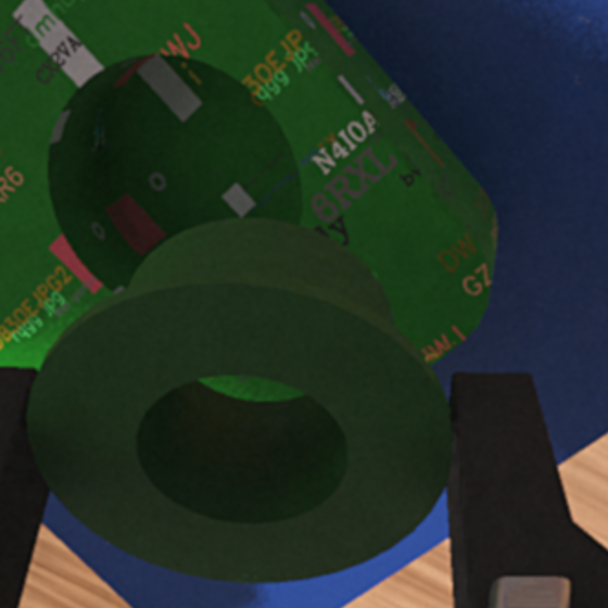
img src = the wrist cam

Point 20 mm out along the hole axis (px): (117, 229)
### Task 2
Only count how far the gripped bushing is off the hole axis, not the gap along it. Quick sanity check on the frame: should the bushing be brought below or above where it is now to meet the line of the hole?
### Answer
Above
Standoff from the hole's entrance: 23 mm
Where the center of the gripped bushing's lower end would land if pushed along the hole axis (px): (301, 277)
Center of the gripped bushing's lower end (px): (259, 334)
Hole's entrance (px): (172, 193)
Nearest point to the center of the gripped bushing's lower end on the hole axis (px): (107, 236)
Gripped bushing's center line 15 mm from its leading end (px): (248, 417)
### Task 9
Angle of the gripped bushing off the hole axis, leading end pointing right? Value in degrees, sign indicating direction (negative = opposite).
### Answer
-9
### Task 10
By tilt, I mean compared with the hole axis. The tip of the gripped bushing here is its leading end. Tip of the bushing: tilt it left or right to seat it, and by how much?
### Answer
Right by 9°
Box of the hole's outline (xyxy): [47, 54, 301, 317]
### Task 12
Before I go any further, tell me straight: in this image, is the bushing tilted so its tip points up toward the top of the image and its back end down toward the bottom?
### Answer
Yes
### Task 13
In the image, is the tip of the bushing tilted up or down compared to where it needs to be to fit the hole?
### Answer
up
